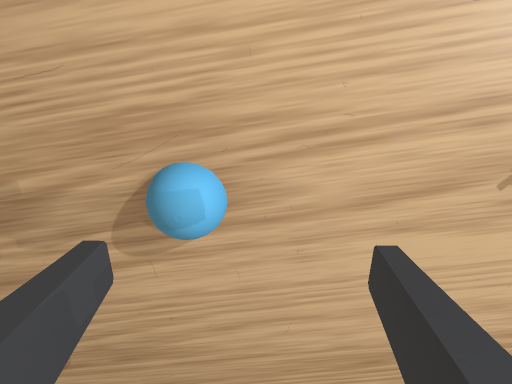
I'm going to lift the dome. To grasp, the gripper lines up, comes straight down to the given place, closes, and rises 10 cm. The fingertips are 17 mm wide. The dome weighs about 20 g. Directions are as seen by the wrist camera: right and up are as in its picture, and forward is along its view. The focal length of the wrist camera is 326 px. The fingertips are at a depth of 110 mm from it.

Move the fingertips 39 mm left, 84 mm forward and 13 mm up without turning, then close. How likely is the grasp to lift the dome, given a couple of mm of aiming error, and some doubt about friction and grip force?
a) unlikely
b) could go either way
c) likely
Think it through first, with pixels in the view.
Open fingertips: (107, 209) and (254, 211)
Their height above the table: 16 mm
Way in: clear.
The fingers overlap it by 9 mm from their tips.
They meet a corner or a slope.
That's too steep for friction to hold.
Answer: a

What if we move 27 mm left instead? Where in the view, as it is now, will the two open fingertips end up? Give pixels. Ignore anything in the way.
(30, 260) and (289, 265)
